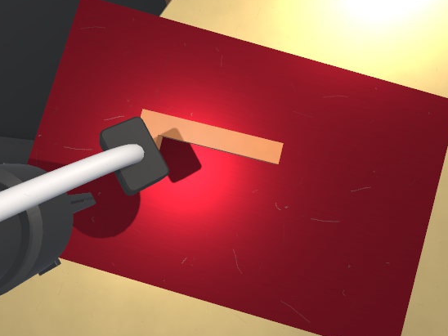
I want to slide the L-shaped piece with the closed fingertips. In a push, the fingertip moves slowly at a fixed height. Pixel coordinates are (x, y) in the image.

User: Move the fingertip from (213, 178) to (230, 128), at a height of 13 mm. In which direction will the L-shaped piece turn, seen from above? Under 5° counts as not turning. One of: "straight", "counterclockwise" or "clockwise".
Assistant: counterclockwise
